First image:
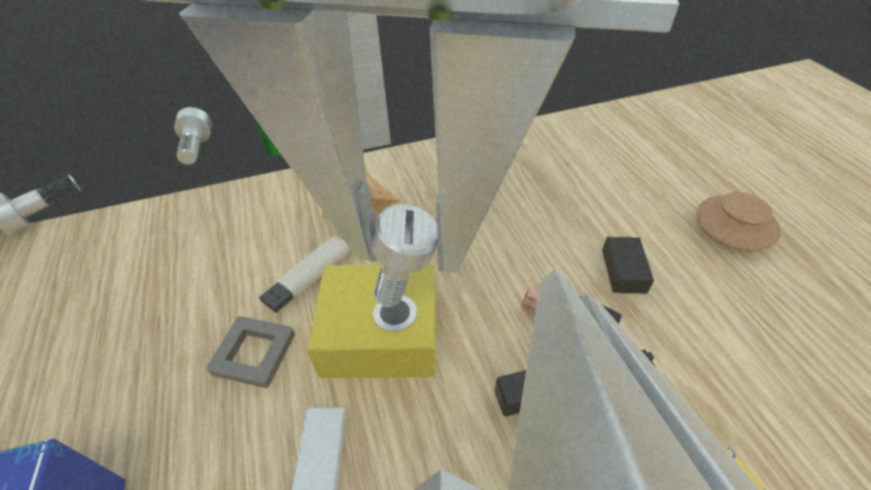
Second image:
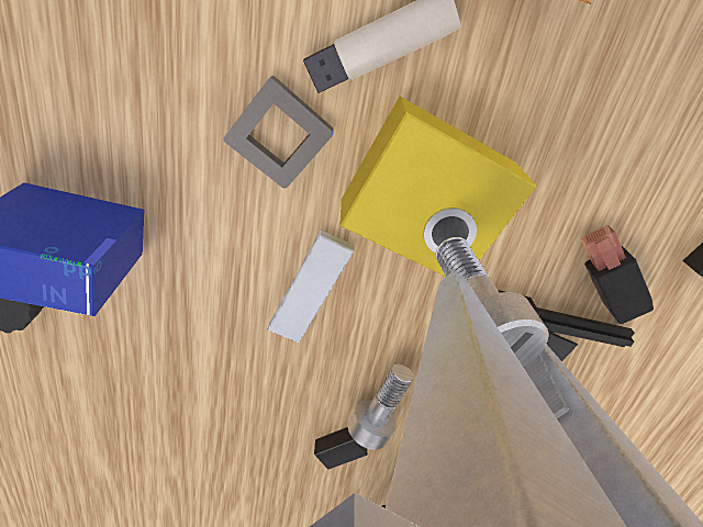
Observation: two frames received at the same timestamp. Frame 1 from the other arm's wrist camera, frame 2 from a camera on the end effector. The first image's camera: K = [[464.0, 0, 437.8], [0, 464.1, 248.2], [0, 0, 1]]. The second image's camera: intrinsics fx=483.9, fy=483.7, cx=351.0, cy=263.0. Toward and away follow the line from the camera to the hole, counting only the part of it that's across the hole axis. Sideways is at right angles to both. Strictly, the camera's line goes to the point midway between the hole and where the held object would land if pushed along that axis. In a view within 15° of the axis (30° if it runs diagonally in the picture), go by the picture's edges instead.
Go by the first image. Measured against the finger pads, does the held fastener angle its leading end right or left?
Left

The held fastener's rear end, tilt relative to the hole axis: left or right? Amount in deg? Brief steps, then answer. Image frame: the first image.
Leading end at (387, 295)
30 mm back along its center line: (401, 252)
If it were straight, that would be at (379, 247)
The difference has a component of 20.4 px right
At about 2.73 px/mm, that's 20.4 / 2.73 = 7.5 mm
Its rear end leans asin(7.5 / 30) = 14° that way, so its leading end points left
So: Right, 14°

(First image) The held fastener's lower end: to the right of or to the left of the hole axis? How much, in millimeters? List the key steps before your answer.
Leading end at (387, 295), hole at (395, 312)
Gap along the axis ≈ 13.2 mm
Pushed straight in, it lands at (390, 313)
Its miss has a component of 4.4 px left
Scale that way ≈ 2.3 px/mm
Offset = 4.4 / 2.3 = 1.9 mm
So: Left, 1.9 mm

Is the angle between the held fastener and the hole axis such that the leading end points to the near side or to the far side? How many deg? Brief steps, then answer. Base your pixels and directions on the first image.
Leading end at (387, 295)
30 mm back along its center line: (401, 252)
If it were straight, that would be at (379, 247)
The difference has a component of 6.4 px to the near side
At about 2.01 px/mm, that's 6.4 / 2.01 = 3.2 mm
Its rear end leans asin(3.2 / 30) = 6° that way, so its leading end points to the far side
So: Far side, 6°

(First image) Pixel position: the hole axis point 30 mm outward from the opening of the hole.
(388, 268)

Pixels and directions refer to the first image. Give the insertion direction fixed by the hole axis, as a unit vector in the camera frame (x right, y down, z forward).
[0.02, 0.67, 0.74]

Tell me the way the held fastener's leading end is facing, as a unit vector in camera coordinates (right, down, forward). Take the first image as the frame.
[-0.25, 0.61, 0.76]

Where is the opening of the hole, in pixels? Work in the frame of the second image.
(450, 233)

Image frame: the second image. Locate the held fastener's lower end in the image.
(451, 250)

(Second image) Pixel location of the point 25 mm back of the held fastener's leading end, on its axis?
(481, 301)

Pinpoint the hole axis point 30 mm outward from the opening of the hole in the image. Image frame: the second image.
(467, 276)

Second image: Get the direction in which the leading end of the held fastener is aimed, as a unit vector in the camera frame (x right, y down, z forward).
[-0.21, -0.64, 0.74]

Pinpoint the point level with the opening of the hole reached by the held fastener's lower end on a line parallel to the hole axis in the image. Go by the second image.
(444, 232)
